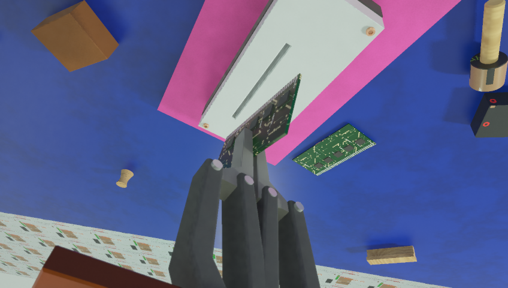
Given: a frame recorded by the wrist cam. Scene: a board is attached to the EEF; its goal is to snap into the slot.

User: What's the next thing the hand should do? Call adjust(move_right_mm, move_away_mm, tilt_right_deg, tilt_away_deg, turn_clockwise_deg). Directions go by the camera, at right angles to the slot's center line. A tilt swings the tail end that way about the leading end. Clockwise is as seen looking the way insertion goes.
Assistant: adjust(-4.2, 17.5, 5, -6, -5)
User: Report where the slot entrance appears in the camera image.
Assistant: [257, 86]
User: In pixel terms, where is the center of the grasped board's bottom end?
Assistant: [258, 110]
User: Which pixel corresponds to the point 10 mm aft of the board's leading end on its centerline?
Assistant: [254, 123]
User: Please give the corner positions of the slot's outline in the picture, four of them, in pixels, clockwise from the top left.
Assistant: [285, 43], [290, 46], [234, 119], [231, 117]
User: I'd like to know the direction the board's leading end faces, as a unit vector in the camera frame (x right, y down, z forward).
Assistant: [0.25, -0.78, 0.57]
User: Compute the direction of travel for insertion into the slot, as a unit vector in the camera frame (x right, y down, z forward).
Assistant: [0.15, -0.75, 0.65]
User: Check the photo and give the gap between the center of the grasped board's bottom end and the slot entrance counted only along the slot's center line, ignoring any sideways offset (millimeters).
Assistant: 43.3
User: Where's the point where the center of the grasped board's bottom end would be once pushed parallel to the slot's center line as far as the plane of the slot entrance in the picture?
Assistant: [267, 67]
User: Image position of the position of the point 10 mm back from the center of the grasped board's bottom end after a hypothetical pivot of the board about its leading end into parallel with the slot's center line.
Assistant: [255, 122]
